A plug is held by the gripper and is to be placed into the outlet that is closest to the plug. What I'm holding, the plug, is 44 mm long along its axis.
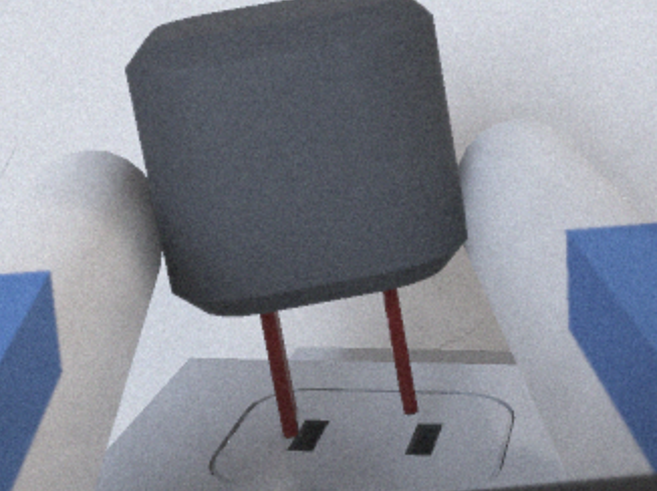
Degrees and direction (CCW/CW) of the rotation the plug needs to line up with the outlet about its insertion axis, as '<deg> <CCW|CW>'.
16 CW
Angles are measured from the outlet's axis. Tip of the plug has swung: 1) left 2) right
2
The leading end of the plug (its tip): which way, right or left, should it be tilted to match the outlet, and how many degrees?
Left, 6°
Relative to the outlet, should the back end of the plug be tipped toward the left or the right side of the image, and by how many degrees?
Toward the right side, 6 degrees
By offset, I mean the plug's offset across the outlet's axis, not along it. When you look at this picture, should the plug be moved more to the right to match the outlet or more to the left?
right
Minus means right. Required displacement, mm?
-1.5 mm
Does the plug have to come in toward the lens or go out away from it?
out
